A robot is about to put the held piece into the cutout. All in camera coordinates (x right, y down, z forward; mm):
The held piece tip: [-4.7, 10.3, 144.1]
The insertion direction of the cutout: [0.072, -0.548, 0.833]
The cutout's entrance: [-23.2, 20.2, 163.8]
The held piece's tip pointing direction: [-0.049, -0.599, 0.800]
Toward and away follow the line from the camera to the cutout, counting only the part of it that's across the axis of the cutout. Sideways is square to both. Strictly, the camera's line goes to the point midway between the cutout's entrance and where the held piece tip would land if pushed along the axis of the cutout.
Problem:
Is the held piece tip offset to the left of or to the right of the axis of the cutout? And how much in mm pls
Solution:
Right, 14.4 mm
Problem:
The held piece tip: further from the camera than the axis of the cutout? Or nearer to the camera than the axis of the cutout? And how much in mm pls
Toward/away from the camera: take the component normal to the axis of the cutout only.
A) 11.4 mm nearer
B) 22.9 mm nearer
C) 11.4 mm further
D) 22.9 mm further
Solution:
B
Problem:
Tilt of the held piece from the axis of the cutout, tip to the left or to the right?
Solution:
Left
